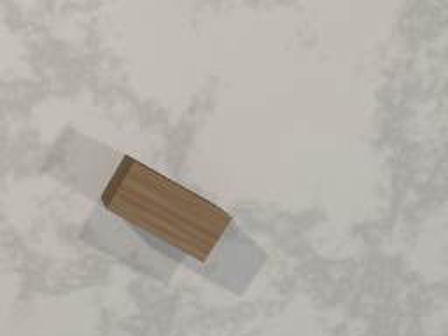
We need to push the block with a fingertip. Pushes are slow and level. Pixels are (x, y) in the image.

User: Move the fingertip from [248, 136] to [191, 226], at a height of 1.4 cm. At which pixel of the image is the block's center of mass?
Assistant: [163, 206]

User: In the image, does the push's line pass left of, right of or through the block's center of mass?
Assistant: Right of it

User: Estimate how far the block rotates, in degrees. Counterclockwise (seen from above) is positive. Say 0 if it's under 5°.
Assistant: -45
